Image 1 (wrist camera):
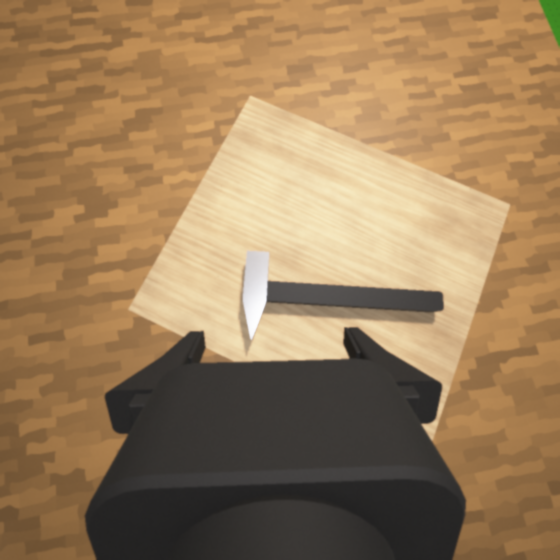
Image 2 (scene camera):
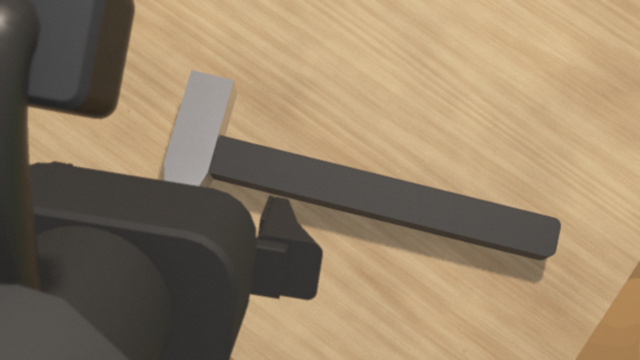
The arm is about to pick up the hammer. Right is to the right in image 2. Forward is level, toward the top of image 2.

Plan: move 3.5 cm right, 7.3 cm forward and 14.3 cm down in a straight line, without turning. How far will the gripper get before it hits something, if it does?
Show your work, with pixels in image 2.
Path of the gripper's tip: (169, 192) to (281, 109)
Height above the table: 15.5 cm to 1.2 cm
After 15.0 cm, a finger hits the hammer at (201, 112).
Answer: About 15.0 cm
